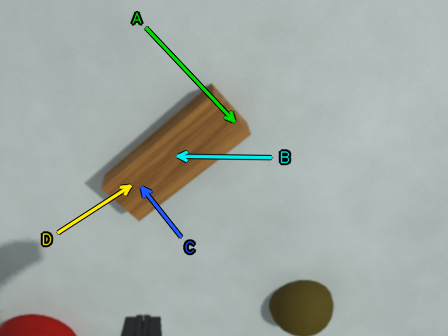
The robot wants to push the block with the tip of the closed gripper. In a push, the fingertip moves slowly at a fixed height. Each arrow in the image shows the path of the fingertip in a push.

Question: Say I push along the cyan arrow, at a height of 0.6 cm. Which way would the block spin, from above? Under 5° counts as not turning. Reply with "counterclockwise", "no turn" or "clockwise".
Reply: counterclockwise
